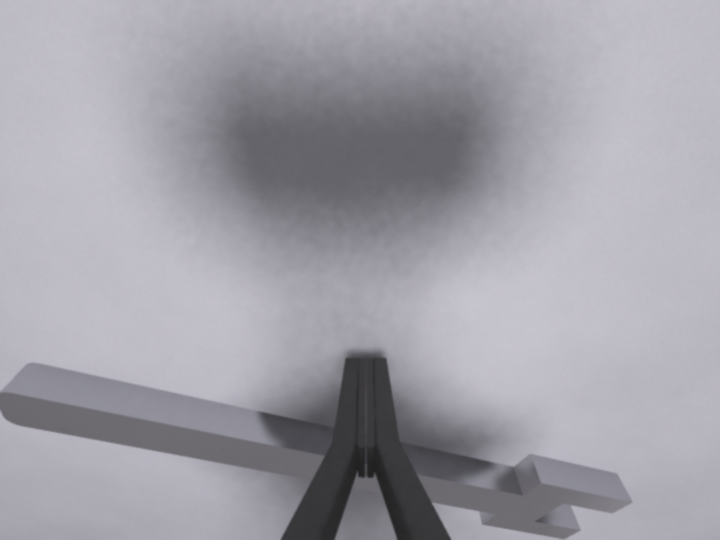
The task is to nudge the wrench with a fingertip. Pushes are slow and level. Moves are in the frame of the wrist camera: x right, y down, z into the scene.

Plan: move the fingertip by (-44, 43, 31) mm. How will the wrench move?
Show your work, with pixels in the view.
The push goes from (365, 374) to (254, 459).
In the view, it goes mostly left.
The center of mass is at (373, 464).
The push's line passes above the center of mass.
Pushing left, above the center of mass, turns it counterclockwise.
Answer: It slides, and turns counterclockwise by about 15° (seen from above).
